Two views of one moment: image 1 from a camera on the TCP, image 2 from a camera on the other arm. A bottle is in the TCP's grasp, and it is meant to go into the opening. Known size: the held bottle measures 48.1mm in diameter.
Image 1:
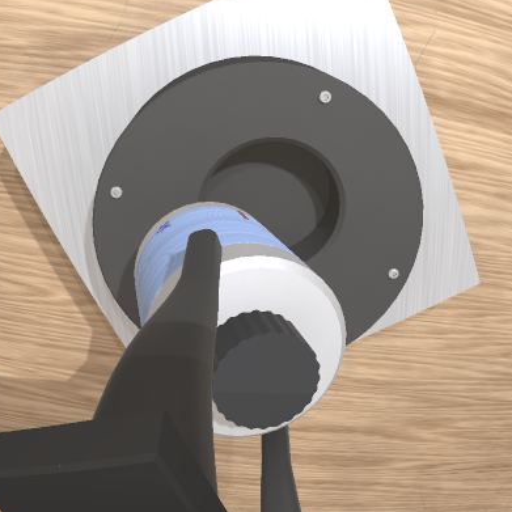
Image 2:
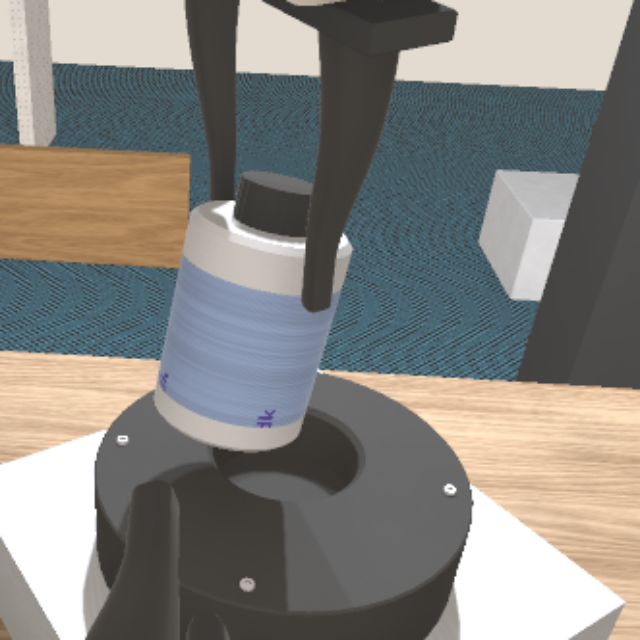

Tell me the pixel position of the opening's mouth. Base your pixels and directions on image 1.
[272, 211]

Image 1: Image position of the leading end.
[205, 270]

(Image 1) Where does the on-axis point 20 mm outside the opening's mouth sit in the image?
[278, 231]

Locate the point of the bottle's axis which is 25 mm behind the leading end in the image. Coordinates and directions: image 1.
[220, 297]

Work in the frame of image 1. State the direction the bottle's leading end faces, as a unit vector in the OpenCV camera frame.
[-0.24, -0.22, 0.95]

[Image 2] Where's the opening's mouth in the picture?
[285, 448]

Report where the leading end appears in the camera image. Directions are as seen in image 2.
[226, 415]

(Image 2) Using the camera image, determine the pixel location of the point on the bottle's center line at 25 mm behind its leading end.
[243, 345]

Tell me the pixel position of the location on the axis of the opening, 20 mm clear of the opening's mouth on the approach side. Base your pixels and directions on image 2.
[291, 402]

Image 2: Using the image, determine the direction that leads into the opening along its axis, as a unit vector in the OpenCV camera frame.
[-0.03, 0.83, 0.56]

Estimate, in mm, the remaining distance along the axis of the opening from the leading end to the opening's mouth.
24.8 mm

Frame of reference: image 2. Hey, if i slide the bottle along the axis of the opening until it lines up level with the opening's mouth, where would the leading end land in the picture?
[221, 473]

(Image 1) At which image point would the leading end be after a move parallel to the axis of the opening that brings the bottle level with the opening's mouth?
[205, 242]

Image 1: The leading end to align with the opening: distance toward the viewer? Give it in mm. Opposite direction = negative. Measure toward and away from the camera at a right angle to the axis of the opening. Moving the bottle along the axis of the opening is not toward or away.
+8.6

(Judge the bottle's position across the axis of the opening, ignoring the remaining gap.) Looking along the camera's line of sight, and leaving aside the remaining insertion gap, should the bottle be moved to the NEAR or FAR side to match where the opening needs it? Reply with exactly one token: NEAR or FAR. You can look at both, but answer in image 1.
NEAR

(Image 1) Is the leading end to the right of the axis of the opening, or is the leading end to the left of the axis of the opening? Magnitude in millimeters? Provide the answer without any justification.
26.2 mm left

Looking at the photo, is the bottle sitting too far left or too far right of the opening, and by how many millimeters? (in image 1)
Too far left, 26.2 mm

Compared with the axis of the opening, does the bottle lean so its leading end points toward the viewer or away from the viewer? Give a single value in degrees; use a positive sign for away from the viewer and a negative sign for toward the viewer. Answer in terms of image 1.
+6

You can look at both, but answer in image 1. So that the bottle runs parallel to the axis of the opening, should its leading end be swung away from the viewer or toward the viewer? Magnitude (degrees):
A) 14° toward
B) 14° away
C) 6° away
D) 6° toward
D

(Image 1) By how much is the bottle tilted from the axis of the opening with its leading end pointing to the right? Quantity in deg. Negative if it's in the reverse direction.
-11

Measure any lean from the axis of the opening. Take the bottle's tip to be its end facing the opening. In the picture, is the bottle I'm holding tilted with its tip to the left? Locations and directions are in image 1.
Yes
